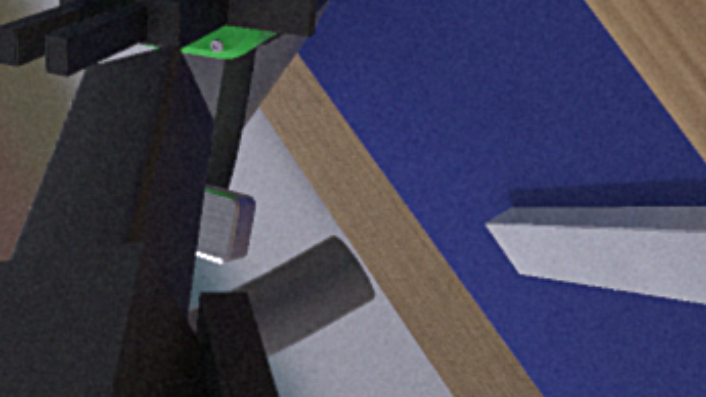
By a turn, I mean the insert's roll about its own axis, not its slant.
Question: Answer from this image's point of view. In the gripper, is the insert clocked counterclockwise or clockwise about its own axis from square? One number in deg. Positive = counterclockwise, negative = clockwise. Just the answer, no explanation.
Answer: 26.5
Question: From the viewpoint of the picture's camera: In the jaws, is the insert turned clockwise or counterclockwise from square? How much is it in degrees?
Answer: counterclockwise, 26.5 degrees
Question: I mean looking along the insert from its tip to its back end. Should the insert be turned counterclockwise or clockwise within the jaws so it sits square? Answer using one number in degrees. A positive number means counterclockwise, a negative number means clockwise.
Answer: 26.5
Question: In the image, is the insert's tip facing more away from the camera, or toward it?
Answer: away
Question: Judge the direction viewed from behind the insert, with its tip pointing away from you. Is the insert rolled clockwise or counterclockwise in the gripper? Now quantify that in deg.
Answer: counterclockwise, 26.5 degrees
